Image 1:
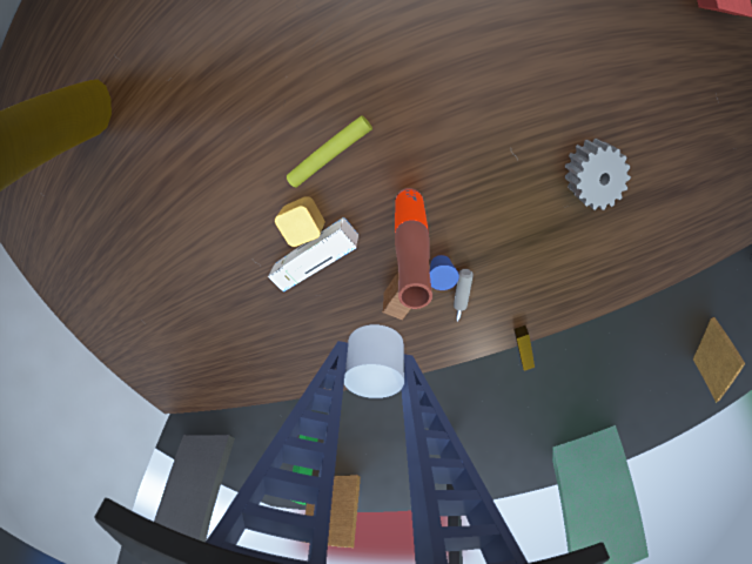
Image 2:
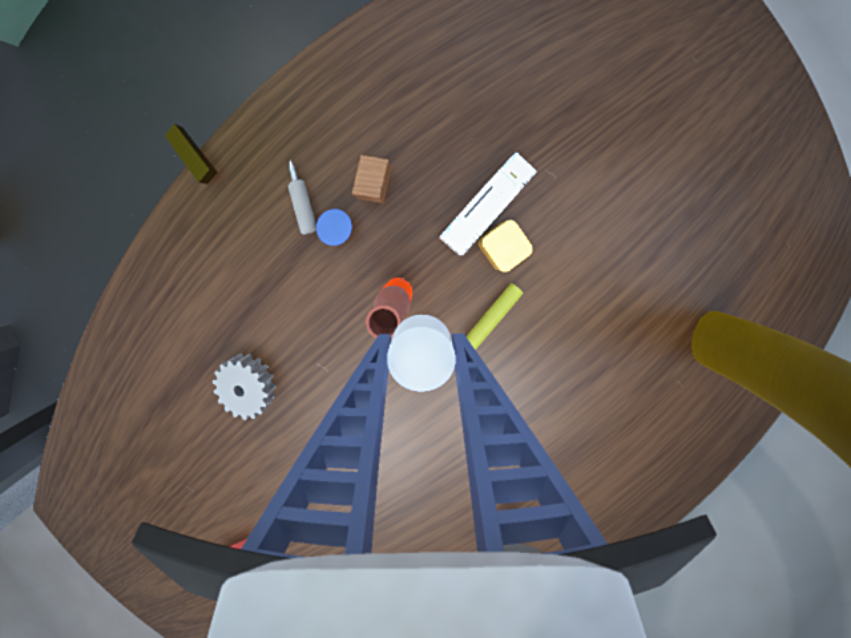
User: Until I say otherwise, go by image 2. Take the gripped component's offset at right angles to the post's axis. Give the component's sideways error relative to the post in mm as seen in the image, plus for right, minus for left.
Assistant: +18.1 mm
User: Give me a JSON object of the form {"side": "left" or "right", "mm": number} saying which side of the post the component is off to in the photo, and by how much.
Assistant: {"side": "right", "mm": 18.1}
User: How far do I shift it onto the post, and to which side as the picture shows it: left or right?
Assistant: 18.1 mm to the left
